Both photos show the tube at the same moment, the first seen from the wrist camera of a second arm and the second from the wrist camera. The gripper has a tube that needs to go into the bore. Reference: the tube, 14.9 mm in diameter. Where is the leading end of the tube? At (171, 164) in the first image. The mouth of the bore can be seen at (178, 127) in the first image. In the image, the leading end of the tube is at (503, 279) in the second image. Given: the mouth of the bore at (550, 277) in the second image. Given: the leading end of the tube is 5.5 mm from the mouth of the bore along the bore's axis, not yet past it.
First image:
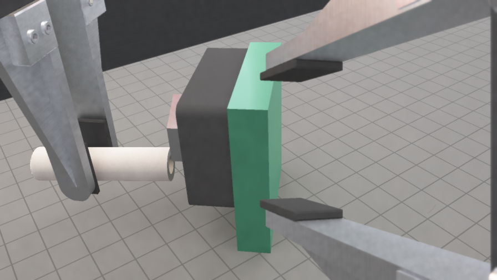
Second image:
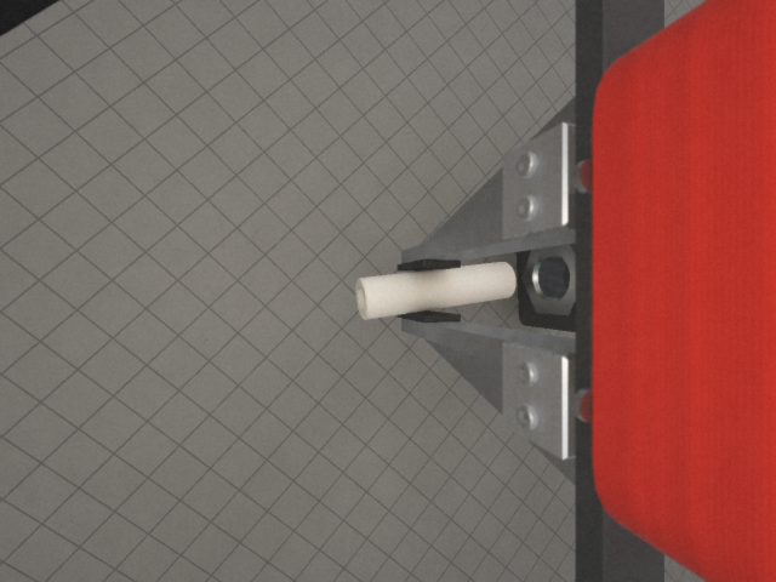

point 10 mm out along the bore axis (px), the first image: (154, 126)
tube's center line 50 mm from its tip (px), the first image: (60, 163)
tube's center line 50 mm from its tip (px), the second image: (388, 295)
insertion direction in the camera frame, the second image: [0.95, -0.05, 0.32]
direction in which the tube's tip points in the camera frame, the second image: [0.94, -0.12, 0.31]
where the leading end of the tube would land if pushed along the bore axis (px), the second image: (515, 279)
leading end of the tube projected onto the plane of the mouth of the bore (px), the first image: (183, 164)
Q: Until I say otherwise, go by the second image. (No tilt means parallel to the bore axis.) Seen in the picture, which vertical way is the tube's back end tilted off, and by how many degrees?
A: Down, 4°
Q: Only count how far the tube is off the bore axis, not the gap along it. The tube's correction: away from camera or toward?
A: Toward the camera.
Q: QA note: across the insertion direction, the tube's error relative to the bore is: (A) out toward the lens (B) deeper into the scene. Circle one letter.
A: B
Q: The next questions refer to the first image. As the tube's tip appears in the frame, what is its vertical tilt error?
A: Tip tilted up
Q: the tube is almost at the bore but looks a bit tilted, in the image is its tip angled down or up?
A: its tip is angled up.
